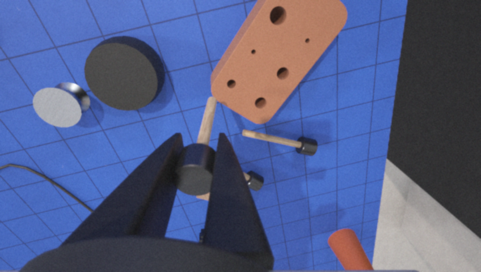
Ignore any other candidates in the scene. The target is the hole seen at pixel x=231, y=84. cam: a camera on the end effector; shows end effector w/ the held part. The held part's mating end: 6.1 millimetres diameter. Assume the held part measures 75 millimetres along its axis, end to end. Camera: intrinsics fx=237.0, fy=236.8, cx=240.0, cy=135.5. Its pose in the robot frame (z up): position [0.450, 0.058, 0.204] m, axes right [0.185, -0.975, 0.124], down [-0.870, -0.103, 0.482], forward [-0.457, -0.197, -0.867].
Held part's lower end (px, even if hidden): (212, 100)
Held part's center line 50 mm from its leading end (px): (202, 144)
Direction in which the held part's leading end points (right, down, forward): [0.00, -0.56, 0.83]
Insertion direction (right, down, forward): [-0.12, -0.48, 0.87]
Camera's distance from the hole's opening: 18.0 cm
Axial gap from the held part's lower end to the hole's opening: 20.8 mm
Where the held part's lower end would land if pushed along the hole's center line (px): (211, 90)
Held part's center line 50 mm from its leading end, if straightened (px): (214, 136)
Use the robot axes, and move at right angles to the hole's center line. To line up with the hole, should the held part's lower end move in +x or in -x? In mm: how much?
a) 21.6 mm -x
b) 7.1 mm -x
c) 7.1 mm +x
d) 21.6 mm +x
c
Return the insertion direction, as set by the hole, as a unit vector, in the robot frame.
[0.00, 0.00, -1.00]
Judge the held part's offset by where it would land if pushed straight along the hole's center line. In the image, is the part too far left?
Yes
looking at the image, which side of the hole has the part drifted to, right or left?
left
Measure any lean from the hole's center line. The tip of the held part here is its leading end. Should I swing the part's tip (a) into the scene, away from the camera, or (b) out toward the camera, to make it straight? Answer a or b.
a
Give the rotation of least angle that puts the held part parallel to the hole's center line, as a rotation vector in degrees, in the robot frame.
[6, 6, 0]
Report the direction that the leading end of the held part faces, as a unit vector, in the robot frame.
[0.11, -0.10, -0.99]
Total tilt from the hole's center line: 9 deg
